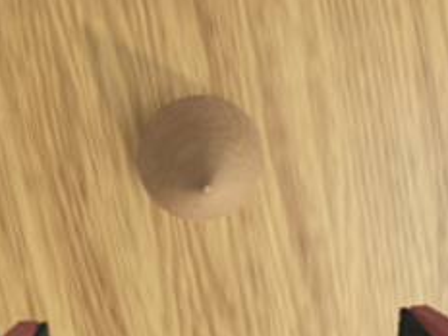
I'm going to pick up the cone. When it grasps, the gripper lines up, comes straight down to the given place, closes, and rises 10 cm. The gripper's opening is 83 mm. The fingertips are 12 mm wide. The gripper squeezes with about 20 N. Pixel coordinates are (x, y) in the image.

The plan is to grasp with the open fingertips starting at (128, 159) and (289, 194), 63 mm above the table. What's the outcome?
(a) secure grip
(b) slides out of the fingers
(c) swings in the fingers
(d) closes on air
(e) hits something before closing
a
